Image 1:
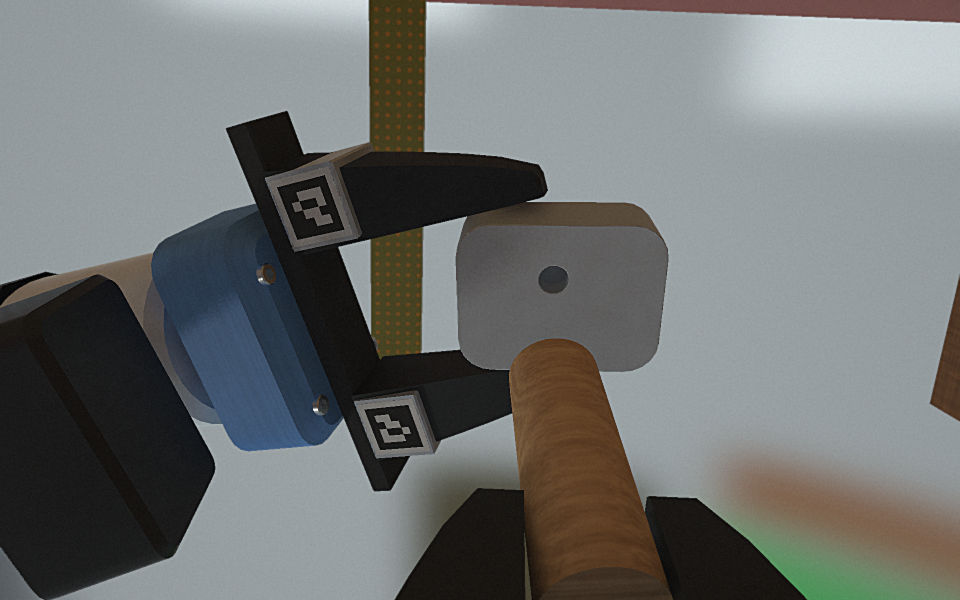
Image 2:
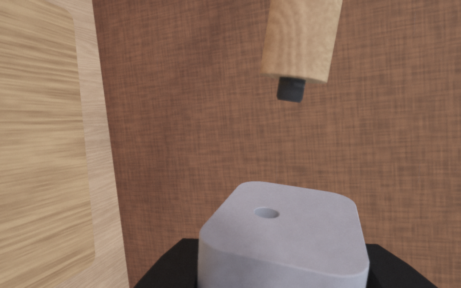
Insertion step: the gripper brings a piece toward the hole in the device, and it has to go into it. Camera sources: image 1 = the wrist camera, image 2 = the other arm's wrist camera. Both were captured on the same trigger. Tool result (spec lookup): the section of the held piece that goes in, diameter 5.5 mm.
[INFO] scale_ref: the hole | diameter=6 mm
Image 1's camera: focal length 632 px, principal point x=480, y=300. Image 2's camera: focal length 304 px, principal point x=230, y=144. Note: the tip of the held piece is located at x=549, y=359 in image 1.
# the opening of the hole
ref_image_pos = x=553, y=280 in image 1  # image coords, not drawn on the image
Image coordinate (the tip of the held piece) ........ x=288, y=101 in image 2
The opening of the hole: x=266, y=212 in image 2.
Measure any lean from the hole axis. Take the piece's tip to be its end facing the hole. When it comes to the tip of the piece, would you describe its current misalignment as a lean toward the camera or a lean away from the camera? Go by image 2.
Toward

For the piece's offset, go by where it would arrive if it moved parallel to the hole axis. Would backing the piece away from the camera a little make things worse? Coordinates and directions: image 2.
No

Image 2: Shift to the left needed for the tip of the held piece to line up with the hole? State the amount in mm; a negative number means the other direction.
2.6
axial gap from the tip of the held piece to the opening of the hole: 26.8 mm

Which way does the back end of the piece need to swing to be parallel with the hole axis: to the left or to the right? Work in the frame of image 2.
left
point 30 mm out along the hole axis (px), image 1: x=562, y=354
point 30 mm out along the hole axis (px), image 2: x=278, y=84
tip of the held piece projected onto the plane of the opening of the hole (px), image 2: x=277, y=217
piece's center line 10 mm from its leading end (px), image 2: x=297, y=53
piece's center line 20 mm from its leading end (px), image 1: x=567, y=441
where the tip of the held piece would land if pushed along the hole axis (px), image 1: x=544, y=292
